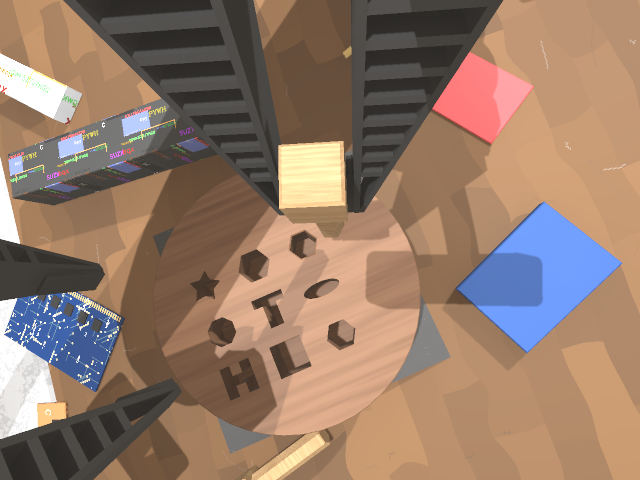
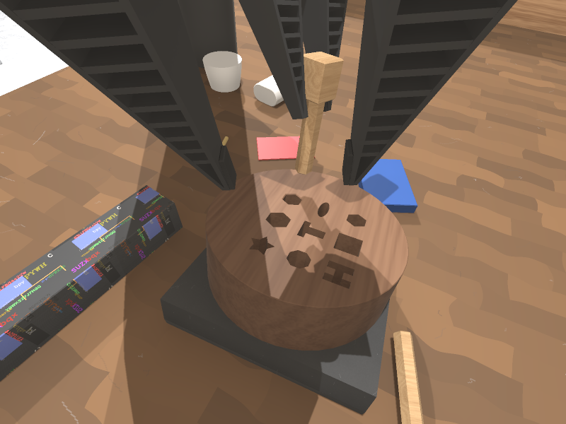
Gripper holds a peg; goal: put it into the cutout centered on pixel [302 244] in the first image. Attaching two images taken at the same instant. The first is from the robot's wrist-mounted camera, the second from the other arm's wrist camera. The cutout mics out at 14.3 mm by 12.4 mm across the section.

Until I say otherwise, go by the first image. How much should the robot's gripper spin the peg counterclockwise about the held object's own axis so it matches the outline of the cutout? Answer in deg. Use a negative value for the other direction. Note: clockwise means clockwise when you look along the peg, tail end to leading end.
+22
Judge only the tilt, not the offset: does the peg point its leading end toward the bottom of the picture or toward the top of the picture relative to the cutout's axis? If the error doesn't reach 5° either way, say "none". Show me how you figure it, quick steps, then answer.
Leading end at (331, 225)
50 mm back along its center line: (320, 199)
If it were straight, that would be at (326, 197)
The difference has a component of 2.3 px toward the bottom of the picture
At about 2.91 px/mm, that's 2.3 / 2.91 = 0.8 mm
Its tail end leans asin(0.8 / 50) = 1° that way, so its leading end points toward the top of the picture
Answer: none
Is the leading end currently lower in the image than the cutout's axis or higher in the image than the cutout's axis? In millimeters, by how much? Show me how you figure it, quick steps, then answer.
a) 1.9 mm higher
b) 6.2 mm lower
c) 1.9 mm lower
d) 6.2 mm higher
Leading end at (331, 225), cutout at (302, 244)
Gap along the axis ≈ 16.0 mm
Pushed straight in, it lands at (332, 232)
Its miss has a component of 12.2 px toward the top of the picture
Scale that way ≈ 1.96 px/mm
Offset = 12.2 / 1.96 = 6.2 mm
Answer: d
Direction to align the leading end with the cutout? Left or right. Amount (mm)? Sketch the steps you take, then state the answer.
Leading end at (331, 225), cutout at (302, 244)
Gap along the axis ≈ 16.0 mm
Pushed straight in, it lands at (332, 232)
Its miss has a component of 29.2 px right
Scale that way ≈ 1.99 px/mm
Offset = 29.2 / 1.99 = 14.7 mm
Answer: 14.7 mm left
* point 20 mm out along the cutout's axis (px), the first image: (298, 238)
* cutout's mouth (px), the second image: (292, 199)
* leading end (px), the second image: (303, 170)
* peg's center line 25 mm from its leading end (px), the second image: (308, 139)
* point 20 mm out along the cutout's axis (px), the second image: (296, 175)
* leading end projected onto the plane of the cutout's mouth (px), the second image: (299, 188)
